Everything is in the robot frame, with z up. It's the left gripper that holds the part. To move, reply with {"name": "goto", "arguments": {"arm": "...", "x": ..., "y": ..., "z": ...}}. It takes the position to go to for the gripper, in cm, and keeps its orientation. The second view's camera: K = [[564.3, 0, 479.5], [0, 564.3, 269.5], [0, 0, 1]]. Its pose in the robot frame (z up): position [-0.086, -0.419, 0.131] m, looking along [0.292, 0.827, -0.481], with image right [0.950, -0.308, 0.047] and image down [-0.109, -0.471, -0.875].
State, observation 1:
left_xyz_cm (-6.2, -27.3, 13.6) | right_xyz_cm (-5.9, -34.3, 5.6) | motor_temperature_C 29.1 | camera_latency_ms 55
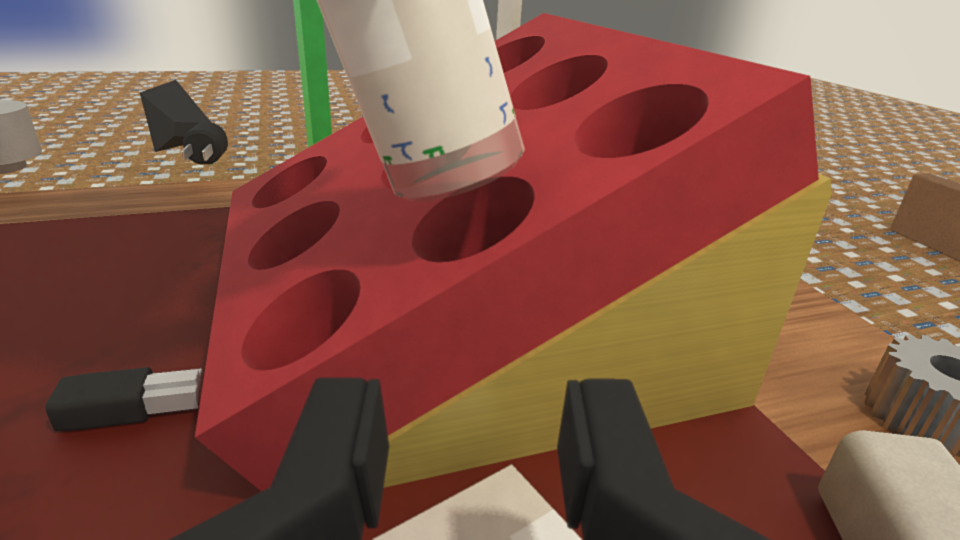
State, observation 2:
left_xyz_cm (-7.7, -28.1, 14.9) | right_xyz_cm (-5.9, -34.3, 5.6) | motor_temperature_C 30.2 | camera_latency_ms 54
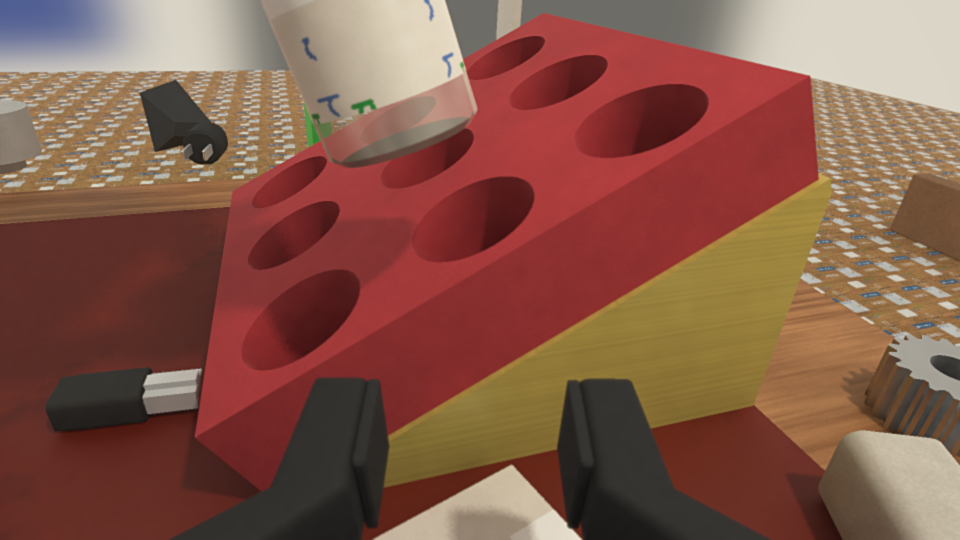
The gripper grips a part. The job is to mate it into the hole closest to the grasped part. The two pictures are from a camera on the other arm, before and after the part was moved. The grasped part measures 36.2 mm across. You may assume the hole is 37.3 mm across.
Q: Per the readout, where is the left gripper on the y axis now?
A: -28.1 cm
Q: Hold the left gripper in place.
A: {"name": "goto", "arguments": {"arm": "left", "x": -7.7, "y": -28.1, "z": 14.9}}
